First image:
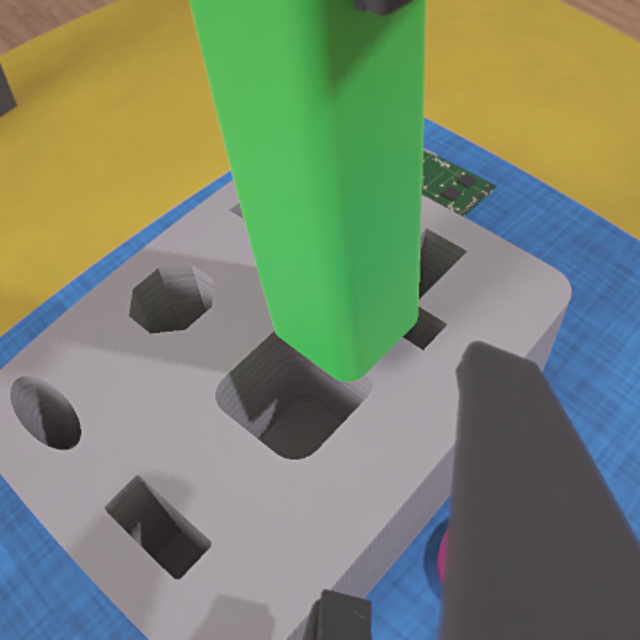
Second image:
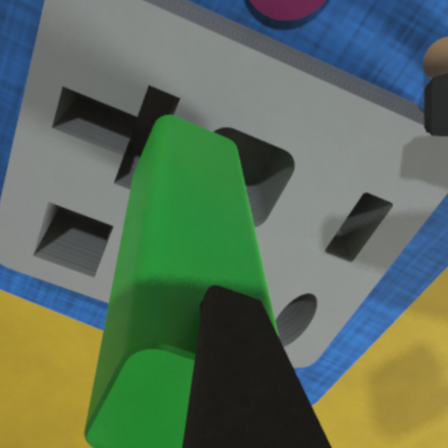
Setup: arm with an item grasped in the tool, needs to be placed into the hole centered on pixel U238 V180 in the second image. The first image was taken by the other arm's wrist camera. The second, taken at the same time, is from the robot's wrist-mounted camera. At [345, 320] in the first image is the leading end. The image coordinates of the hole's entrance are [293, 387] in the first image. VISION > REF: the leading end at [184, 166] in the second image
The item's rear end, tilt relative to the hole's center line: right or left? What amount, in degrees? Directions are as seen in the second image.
right, 2.6°
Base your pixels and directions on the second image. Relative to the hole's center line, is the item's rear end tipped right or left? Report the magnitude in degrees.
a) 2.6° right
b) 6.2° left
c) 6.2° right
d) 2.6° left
a
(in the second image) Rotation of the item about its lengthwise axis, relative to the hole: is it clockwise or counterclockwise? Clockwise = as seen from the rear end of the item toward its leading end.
clockwise
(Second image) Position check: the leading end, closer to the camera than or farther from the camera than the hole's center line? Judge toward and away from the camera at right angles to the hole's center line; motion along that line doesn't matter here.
closer
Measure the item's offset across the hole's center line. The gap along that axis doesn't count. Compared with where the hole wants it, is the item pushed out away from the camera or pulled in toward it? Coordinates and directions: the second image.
Pulled in
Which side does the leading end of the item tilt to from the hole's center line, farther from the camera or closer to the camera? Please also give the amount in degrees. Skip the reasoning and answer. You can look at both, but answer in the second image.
closer, 1.5°
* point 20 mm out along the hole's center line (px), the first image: [286, 351]
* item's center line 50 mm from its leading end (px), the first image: [332, 208]
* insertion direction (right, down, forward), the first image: [-0.01, 0.52, 0.85]
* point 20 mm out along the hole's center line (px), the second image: [240, 200]
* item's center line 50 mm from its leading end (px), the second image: [184, 226]
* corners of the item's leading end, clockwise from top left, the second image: [161, 111], [240, 145], [203, 214], [130, 185]
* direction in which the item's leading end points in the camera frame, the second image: [0.03, -0.58, 0.81]
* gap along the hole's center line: 8.5 mm
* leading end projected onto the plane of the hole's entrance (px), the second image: [184, 158]
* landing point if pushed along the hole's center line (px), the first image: [346, 336]
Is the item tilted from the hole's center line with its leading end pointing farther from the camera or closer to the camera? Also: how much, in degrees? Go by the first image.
farther, 1.8°
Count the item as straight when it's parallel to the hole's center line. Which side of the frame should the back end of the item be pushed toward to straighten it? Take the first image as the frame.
Right
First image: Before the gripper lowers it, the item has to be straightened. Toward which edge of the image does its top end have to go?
Right
